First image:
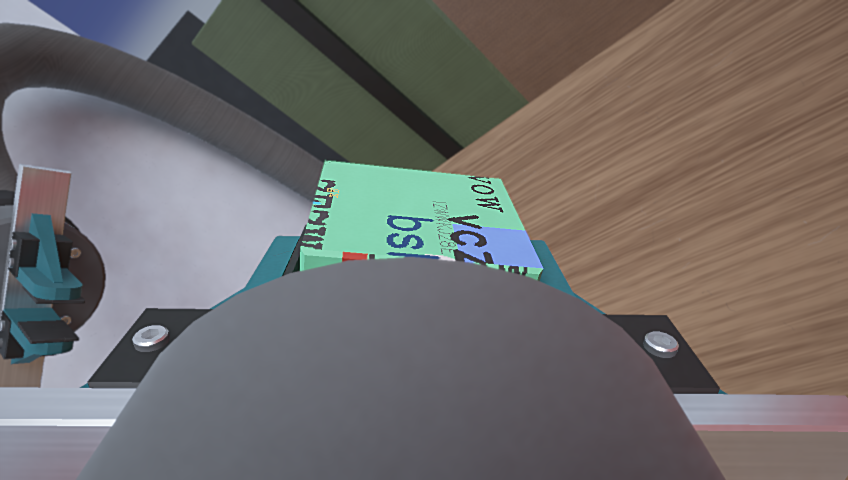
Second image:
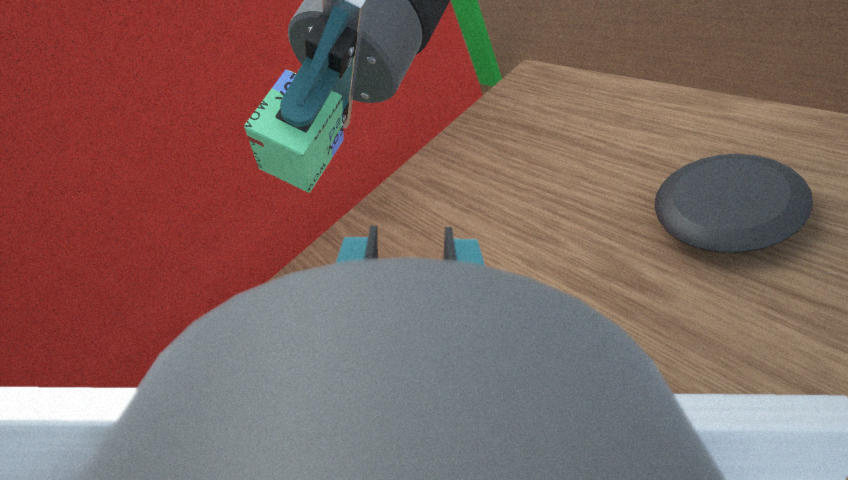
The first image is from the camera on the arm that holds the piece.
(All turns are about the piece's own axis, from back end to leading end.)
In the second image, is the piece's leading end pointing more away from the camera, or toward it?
toward
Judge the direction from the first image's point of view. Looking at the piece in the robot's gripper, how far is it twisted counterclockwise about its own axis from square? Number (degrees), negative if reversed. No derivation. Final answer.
-6.2
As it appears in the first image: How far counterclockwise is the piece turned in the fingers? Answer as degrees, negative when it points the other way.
-6.2
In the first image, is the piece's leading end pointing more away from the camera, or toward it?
away
